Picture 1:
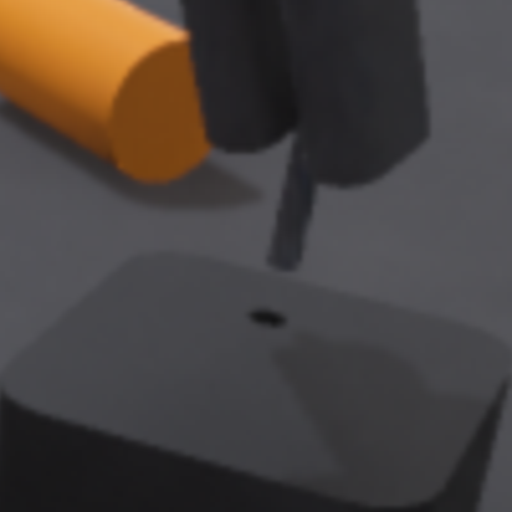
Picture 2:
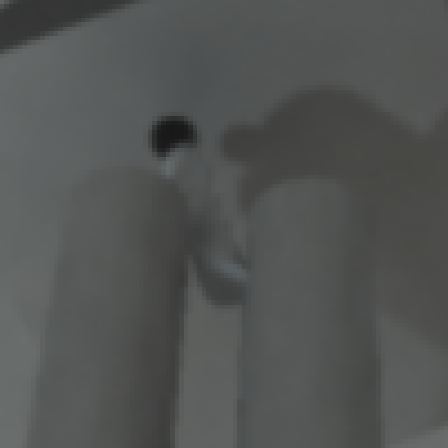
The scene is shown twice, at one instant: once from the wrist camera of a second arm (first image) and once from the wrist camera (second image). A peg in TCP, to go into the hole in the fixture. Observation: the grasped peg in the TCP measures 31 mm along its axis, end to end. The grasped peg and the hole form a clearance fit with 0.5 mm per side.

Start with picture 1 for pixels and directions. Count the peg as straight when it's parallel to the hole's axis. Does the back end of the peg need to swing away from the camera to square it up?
Yes
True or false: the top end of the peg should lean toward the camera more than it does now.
False
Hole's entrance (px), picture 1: (268, 318)
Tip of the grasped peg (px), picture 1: (283, 263)
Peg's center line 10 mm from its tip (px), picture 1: (297, 201)
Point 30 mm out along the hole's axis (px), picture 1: (303, 120)
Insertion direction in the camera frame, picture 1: [-0.11, 0.86, 0.50]
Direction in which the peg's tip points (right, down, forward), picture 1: [-0.13, 0.80, 0.59]
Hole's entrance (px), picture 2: (174, 139)
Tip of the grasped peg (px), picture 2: (185, 165)
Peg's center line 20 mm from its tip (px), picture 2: (209, 237)
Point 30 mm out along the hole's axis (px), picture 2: (182, 227)
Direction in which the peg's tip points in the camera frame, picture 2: [-0.15, -0.31, 0.94]
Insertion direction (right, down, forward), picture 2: [-0.07, -0.26, 0.96]
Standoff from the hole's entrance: 0.91 cm
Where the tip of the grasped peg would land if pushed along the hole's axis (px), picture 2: (183, 141)
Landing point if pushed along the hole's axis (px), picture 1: (272, 321)
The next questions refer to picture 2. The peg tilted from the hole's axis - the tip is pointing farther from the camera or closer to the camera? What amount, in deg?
4 degrees closer
